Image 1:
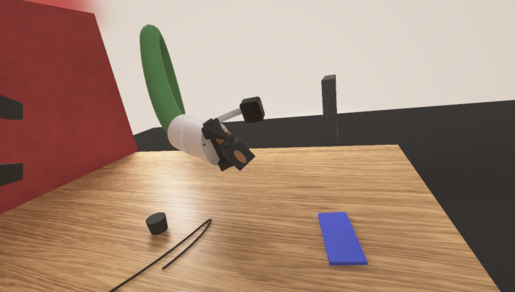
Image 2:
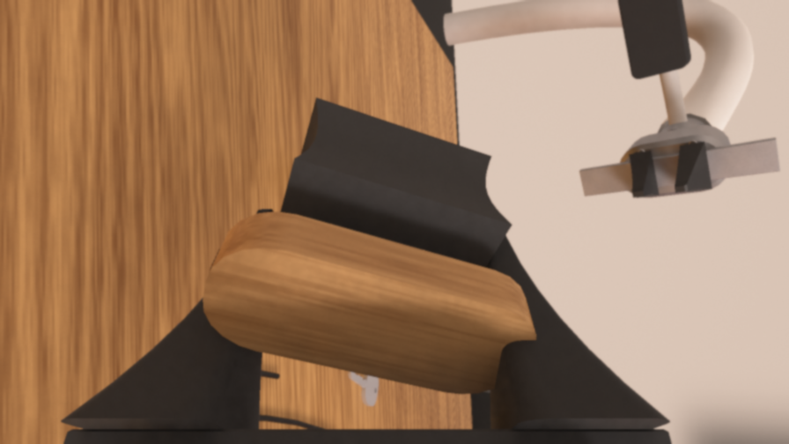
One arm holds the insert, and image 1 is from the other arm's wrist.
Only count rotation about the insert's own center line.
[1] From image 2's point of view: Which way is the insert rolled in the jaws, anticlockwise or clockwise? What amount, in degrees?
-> Clockwise, 20°
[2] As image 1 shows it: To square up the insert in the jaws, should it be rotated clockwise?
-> Yes
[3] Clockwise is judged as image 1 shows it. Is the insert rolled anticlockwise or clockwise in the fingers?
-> Anticlockwise
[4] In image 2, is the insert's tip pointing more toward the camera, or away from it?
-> Away
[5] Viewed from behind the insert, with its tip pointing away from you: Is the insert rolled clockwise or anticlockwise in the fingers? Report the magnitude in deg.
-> Clockwise, 20°
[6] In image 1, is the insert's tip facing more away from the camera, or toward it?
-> Toward
